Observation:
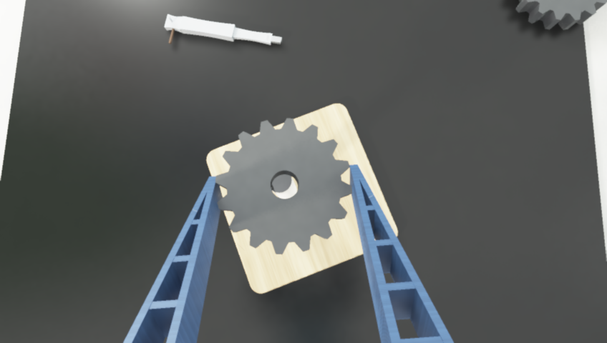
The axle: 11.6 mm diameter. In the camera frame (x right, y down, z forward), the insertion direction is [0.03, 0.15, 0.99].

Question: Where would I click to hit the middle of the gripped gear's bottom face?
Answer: (284, 187)

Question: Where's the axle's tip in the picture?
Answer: (279, 180)

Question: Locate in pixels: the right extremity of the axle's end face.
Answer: (291, 180)

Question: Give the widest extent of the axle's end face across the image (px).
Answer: 25

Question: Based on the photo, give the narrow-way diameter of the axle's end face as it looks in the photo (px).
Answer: 24

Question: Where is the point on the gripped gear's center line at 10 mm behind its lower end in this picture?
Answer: (284, 184)

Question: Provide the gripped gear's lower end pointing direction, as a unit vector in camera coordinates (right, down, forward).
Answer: [-0.06, 0.16, 0.99]

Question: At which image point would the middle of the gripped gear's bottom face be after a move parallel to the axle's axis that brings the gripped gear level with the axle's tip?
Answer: (285, 188)

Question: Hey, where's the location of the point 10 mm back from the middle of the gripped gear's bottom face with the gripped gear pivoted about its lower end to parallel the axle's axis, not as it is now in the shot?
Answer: (282, 184)

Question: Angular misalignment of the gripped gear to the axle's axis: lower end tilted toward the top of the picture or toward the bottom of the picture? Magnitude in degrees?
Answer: 0 degrees

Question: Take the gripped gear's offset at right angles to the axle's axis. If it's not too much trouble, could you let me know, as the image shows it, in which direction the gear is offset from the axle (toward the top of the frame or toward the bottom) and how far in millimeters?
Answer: Toward the bottom of the frame, 4 mm

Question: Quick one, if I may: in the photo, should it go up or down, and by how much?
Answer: Up, 4 mm
